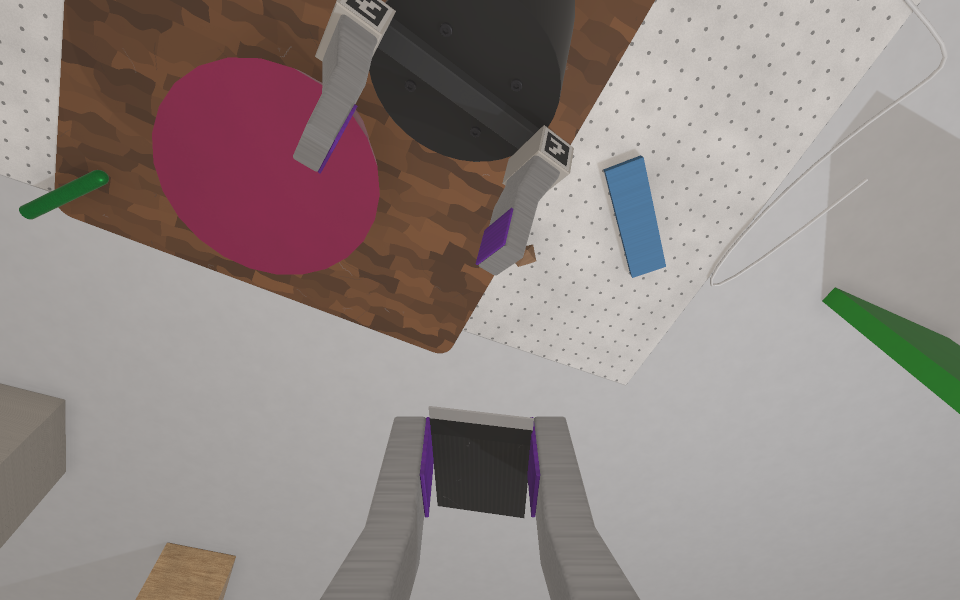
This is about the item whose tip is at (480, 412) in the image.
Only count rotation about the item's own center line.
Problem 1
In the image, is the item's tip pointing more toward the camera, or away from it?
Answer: Toward
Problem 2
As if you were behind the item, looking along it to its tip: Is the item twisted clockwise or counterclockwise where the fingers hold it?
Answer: Counterclockwise
